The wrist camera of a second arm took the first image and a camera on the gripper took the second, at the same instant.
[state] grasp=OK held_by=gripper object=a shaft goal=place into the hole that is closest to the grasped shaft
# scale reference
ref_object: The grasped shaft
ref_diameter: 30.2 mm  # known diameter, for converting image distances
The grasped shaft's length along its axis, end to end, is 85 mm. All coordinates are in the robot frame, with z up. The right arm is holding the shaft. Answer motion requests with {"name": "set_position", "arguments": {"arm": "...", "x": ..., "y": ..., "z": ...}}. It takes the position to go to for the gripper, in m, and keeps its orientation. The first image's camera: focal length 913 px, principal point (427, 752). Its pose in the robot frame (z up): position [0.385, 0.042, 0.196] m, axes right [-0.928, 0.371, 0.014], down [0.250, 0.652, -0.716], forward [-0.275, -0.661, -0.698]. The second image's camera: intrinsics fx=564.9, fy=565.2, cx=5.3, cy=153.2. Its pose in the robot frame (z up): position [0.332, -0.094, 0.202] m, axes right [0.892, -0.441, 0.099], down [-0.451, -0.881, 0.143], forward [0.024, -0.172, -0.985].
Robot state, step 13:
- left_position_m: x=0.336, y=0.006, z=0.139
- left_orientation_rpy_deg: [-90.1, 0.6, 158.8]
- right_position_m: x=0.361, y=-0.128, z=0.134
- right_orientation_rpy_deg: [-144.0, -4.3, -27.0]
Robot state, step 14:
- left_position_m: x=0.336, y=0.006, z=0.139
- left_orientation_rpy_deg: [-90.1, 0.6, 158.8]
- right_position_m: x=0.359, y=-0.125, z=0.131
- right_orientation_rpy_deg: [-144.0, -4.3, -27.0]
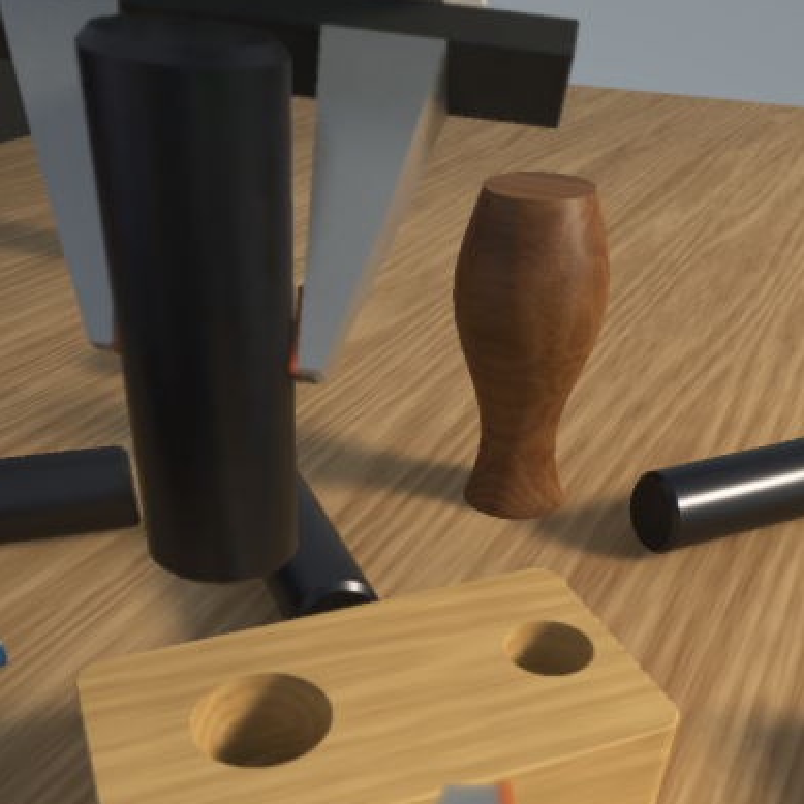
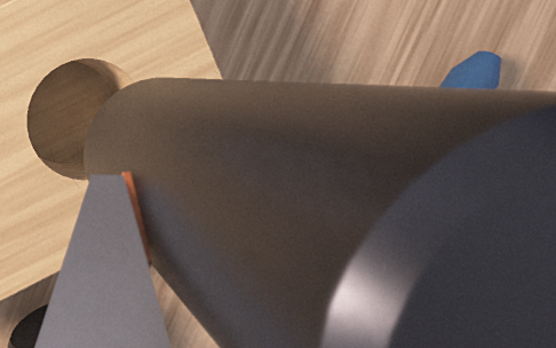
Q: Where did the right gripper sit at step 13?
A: x=0.361, y=-0.128, z=0.134
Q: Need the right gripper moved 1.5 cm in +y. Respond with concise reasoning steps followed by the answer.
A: Now at x=0.359, y=-0.125, z=0.131
Move by x=0.000, y=0.015, z=0.000
x: 0.359 + 0.000 = 0.359
y: -0.125 + 0.015 = -0.110
z: 0.131 + 0.000 = 0.131
So: {"name": "set_position", "arguments": {"arm": "right", "x": 0.359, "y": -0.110, "z": 0.131}}
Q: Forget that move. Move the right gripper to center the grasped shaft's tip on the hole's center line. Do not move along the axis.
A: {"name": "set_position", "arguments": {"arm": "right", "x": 0.357, "y": -0.121, "z": 0.131}}
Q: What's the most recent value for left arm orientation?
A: [-90.1, 0.6, 158.8]
